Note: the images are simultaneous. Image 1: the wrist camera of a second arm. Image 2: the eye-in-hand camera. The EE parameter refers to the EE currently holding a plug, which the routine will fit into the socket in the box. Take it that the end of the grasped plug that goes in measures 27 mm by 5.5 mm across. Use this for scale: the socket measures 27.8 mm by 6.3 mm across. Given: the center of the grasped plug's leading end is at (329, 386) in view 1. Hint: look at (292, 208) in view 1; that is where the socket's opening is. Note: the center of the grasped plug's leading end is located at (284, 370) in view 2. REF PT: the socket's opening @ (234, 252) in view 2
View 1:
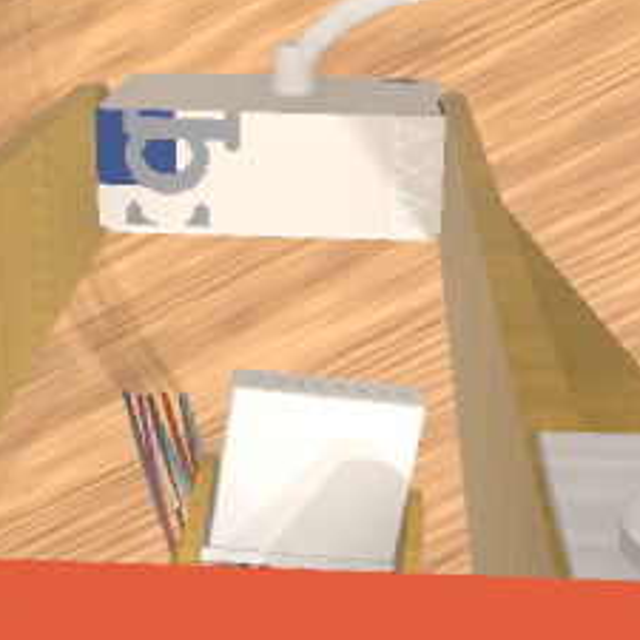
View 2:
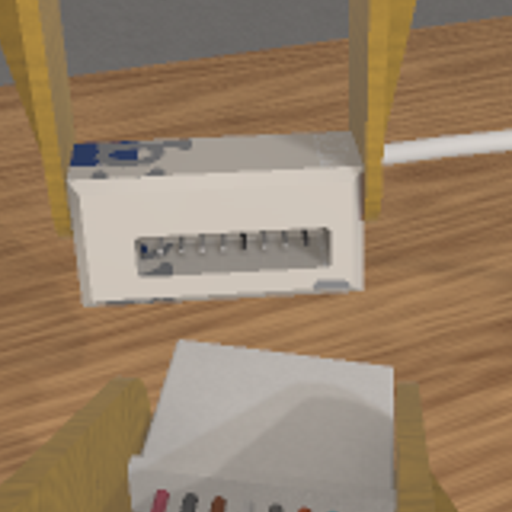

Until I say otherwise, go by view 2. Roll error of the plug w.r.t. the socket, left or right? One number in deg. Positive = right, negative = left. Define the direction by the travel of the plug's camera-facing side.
7
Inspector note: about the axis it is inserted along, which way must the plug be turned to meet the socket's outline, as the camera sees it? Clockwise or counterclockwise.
counterclockwise
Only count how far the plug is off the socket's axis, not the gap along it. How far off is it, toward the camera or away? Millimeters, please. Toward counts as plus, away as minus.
-3.9 mm
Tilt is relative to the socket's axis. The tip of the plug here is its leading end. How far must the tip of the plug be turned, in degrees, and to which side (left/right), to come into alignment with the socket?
9 degrees, left
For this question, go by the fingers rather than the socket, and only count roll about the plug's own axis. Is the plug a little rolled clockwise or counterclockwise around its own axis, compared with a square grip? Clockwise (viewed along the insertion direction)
clockwise
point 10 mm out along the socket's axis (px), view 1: (292, 280)
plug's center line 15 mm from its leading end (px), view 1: (312, 479)
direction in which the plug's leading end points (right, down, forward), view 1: [0.17, -0.96, -0.24]
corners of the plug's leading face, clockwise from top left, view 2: (177, 337), (394, 365), (388, 403), (175, 375)
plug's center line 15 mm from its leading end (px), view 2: (273, 439)
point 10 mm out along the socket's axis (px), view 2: (237, 284)
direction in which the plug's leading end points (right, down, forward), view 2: [0.06, -0.52, 0.85]
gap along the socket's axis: 27.4 mm
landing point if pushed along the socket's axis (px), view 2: (270, 273)
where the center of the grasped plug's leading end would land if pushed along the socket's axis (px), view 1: (332, 200)
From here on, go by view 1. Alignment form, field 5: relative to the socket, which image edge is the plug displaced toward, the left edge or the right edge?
Right edge
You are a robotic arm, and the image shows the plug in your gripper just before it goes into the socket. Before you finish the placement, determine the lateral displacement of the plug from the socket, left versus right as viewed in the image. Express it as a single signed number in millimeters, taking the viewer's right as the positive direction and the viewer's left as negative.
+5.2 mm
